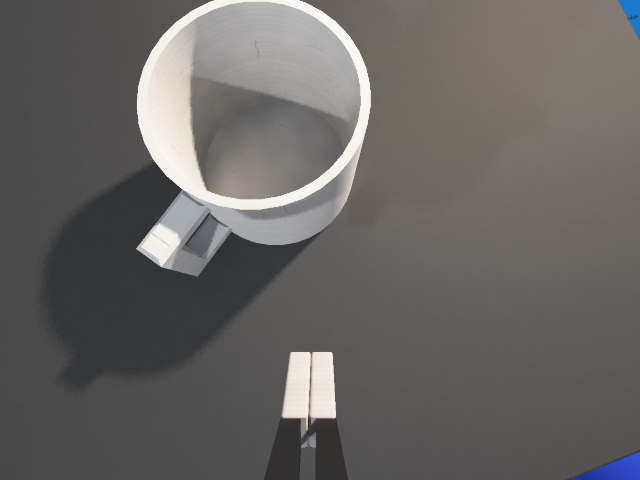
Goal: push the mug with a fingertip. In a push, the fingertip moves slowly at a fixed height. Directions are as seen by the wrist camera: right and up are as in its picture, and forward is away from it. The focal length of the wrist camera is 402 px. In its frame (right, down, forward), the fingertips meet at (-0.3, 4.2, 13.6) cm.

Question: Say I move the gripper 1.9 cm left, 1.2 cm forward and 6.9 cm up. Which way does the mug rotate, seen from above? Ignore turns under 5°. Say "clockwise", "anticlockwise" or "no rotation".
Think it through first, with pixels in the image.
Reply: The push goes from (311, 364) to (258, 166).
In the image, it goes mostly up.
The center of mass is at (262, 156). Projected to the push's height, it's at (247, 116).
The push's line passes through the center of mass.
Pushing up, through the center of mass, slides it with almost no turn.
Answer: no rotation
